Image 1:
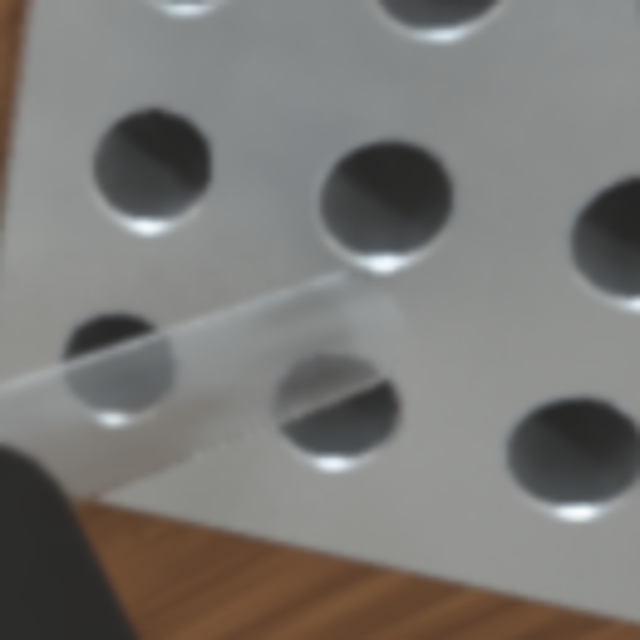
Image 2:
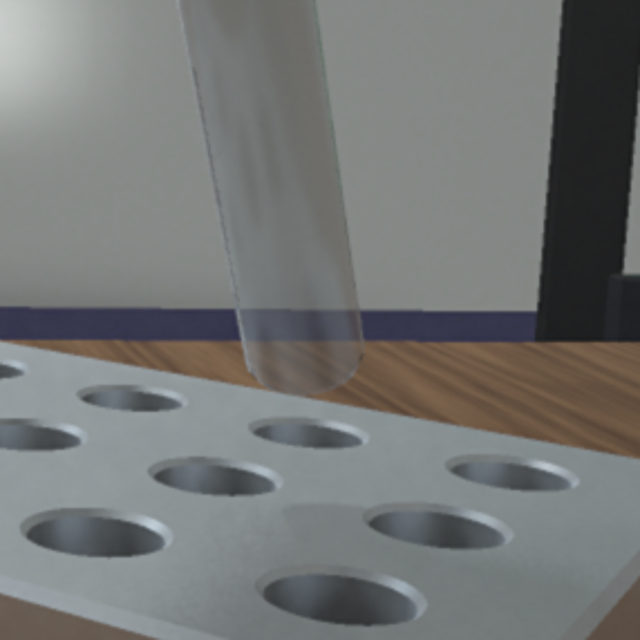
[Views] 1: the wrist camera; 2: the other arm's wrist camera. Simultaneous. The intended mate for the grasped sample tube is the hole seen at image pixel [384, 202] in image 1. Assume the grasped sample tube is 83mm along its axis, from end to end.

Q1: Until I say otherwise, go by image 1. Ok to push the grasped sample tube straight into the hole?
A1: Not yet. Tilt the grasped sample tube's back end 30 deg to the right, pivoting on its leading end. Shift the grasped sample tube 0.001 m to the right and 0.008 m nearer to the camera. Then slide it straight in.
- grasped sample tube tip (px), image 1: (353, 329)
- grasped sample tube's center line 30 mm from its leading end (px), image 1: (121, 414)
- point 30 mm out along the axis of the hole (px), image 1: (364, 311)
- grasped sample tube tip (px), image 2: (305, 361)
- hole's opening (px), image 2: (215, 475)
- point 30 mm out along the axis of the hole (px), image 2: (235, 143)
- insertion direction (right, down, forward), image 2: [-0.05, 0.99, 0.10]
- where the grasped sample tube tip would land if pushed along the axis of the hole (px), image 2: (296, 494)
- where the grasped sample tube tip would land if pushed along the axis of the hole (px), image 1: (362, 286)
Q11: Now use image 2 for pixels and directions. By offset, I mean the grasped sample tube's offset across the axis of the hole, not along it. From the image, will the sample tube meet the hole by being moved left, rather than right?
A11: Yes
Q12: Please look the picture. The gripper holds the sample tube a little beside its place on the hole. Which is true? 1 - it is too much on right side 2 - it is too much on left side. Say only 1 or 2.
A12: 1
